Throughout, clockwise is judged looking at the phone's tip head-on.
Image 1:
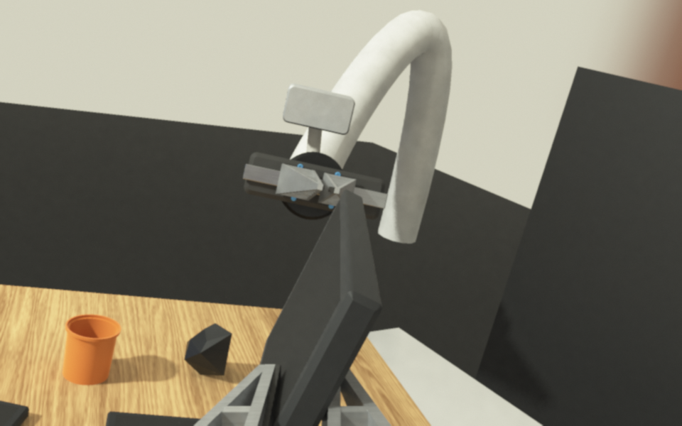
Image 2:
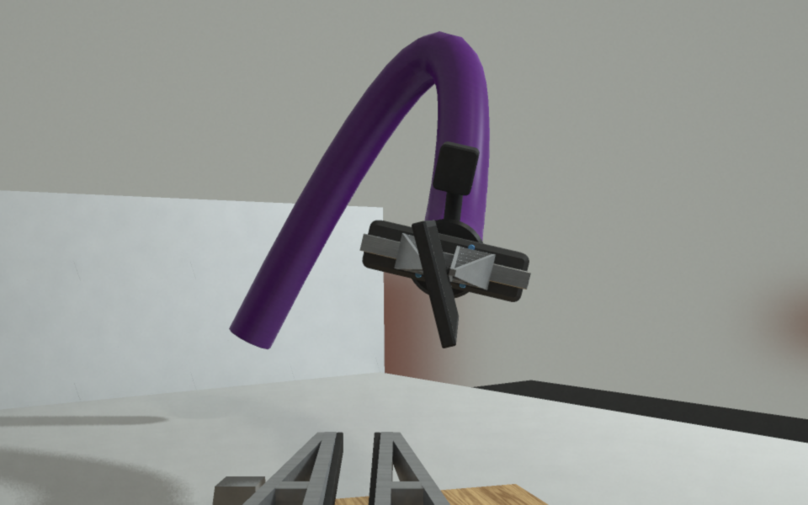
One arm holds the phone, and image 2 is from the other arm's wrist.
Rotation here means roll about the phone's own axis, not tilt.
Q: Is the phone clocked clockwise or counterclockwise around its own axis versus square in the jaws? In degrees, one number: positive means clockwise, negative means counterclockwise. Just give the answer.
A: -27
